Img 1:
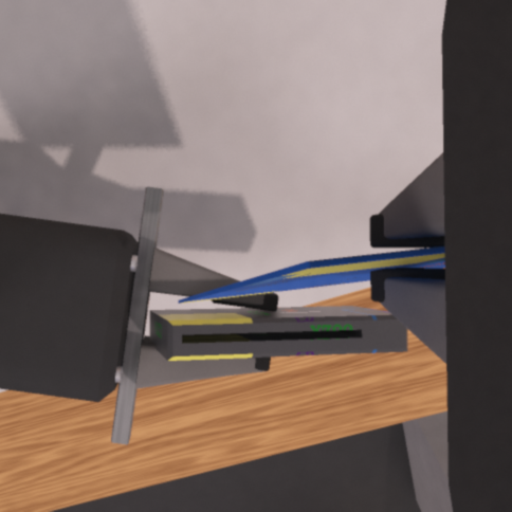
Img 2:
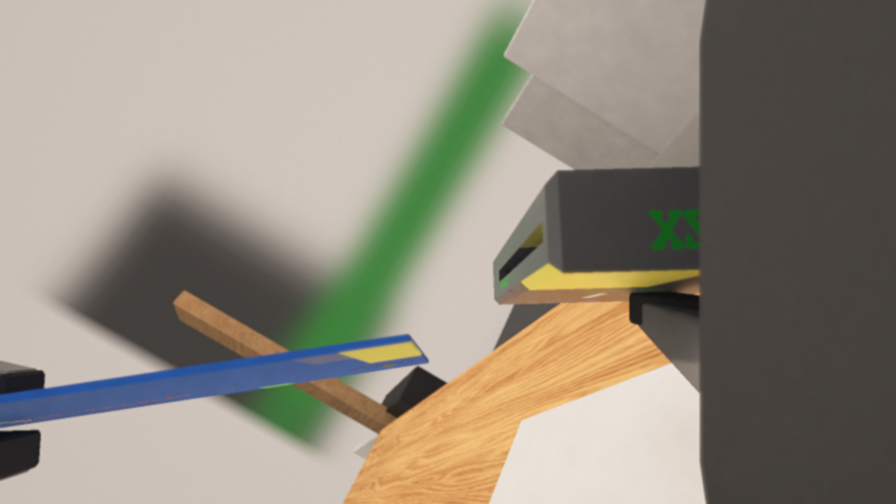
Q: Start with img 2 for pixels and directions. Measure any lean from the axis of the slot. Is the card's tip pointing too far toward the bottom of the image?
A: No

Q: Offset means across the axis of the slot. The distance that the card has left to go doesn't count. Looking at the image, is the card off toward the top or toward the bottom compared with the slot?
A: It's off toward the bottom of the image.

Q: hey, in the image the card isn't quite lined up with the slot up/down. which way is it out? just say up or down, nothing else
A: down

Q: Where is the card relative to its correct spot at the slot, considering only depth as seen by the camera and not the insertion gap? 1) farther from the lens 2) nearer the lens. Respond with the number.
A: 2

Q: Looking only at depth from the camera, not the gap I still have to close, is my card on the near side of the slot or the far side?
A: It's on the near side.

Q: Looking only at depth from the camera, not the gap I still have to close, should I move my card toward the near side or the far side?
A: Toward the far side.
